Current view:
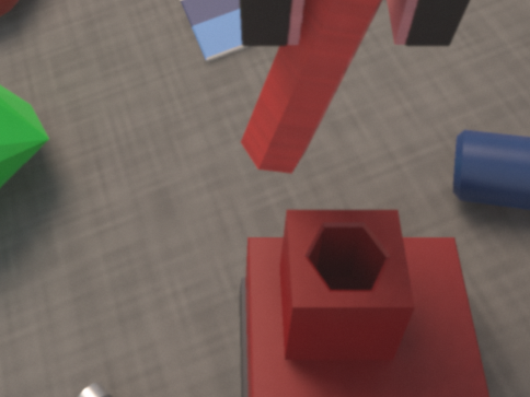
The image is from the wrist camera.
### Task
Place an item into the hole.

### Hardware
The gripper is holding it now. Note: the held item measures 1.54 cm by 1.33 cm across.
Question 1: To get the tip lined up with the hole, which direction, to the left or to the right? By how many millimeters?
19.2 mm right
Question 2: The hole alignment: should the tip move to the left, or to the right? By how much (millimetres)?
19.2 mm right
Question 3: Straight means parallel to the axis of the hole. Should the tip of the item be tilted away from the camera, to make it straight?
Yes
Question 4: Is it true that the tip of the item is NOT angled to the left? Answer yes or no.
no
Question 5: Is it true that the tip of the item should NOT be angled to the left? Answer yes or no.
yes
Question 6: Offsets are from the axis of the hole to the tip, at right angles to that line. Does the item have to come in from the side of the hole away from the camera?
Yes
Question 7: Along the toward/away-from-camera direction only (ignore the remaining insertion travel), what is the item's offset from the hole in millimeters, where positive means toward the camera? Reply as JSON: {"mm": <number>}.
{"mm": -21.4}
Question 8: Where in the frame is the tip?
(273, 146)
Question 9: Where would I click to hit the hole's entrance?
(347, 256)
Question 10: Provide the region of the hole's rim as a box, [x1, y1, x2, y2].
[310, 225, 385, 289]
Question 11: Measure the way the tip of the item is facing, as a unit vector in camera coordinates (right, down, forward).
[-0.21, 0.69, 0.69]
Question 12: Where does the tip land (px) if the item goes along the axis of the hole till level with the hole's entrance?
(273, 153)
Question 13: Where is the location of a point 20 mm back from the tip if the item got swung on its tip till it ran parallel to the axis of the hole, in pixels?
(278, 91)
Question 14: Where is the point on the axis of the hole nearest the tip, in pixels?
(349, 249)
